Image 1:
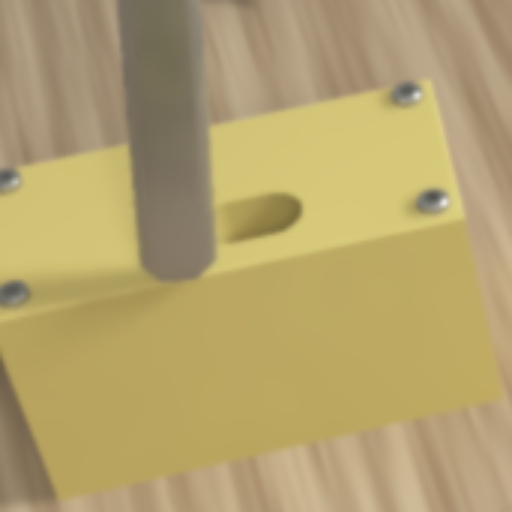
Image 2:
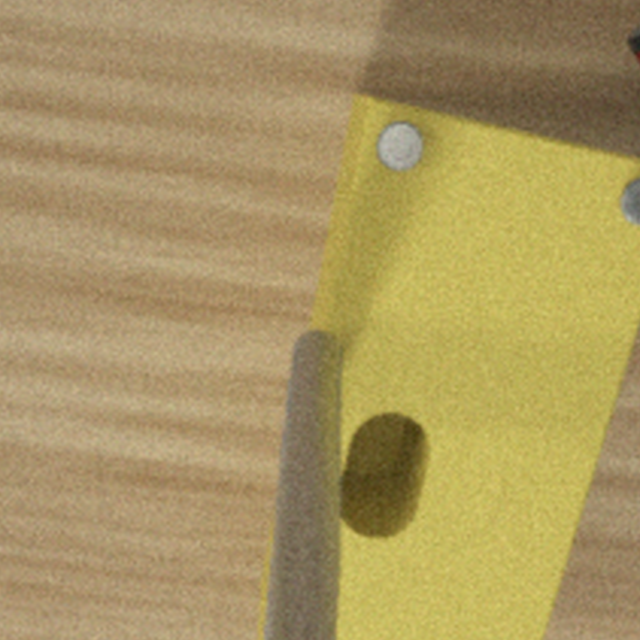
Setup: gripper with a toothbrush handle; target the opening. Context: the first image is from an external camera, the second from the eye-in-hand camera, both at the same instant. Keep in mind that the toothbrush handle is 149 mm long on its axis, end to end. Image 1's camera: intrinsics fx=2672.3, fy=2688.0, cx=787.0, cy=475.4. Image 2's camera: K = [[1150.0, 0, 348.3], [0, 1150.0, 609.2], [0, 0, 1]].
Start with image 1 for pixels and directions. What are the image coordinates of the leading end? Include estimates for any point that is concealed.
(179, 273)
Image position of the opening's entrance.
(251, 218)
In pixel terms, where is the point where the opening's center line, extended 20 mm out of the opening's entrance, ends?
(228, 141)
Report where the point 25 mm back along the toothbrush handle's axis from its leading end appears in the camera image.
(172, 173)
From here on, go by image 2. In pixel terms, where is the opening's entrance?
(383, 477)
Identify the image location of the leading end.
(313, 367)
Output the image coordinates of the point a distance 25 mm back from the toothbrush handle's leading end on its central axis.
(310, 441)
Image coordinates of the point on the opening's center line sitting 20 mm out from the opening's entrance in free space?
(393, 519)
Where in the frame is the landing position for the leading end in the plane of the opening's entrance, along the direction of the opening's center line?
(313, 365)
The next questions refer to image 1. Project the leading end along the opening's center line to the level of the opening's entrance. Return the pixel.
(181, 280)
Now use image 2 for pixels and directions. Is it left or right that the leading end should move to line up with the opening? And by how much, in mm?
8.2 mm right
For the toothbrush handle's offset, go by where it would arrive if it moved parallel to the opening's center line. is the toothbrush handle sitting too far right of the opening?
no
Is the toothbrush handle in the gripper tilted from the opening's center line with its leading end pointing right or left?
Right
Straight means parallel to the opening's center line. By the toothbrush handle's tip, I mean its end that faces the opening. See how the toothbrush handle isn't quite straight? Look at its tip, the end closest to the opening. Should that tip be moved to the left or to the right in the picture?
Left
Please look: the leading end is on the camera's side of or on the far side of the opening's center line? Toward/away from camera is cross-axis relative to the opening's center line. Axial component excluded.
Camera's side
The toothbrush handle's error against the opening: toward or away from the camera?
Toward
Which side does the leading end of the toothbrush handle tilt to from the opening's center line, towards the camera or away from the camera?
Towards
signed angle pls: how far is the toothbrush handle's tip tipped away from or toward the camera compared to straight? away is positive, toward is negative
-10°
